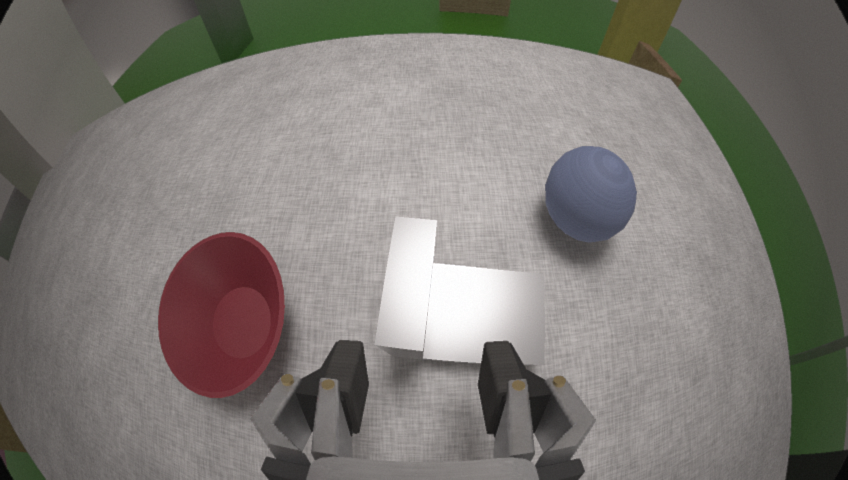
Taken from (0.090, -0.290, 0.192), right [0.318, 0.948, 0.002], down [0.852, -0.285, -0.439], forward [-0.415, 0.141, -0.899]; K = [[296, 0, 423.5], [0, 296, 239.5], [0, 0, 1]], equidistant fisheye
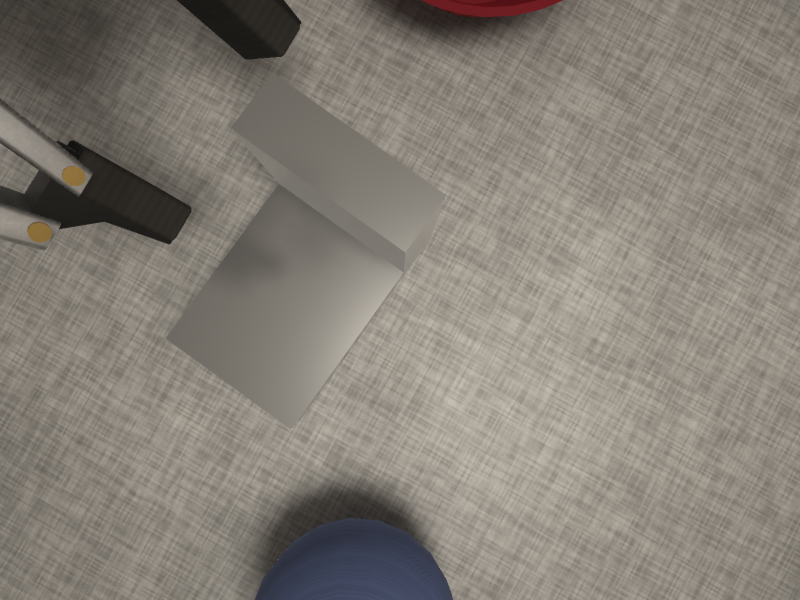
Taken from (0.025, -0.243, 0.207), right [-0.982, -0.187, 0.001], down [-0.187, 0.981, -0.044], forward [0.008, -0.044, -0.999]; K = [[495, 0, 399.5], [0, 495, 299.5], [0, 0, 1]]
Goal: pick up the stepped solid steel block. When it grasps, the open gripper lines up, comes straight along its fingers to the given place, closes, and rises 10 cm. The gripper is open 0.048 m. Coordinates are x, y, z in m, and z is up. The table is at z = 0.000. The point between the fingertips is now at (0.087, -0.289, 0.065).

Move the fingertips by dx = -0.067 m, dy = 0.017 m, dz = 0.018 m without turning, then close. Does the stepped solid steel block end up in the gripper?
No

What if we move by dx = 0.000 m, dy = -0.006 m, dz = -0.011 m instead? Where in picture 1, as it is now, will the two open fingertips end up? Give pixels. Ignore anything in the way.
(358, 368) and (463, 370)

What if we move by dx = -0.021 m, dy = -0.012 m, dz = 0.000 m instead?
(327, 326) and (436, 330)

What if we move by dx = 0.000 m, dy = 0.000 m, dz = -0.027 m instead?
(376, 366) and (470, 366)

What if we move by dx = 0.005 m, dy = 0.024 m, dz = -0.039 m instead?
(423, 363) and (509, 360)

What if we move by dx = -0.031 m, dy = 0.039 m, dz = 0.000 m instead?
(430, 272) and (530, 271)

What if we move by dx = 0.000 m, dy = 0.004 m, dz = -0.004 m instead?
(376, 362) and (485, 362)

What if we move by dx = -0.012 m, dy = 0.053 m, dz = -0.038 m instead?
(462, 317) and (542, 314)

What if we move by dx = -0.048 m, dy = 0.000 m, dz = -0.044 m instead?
(358, 290) and (438, 291)
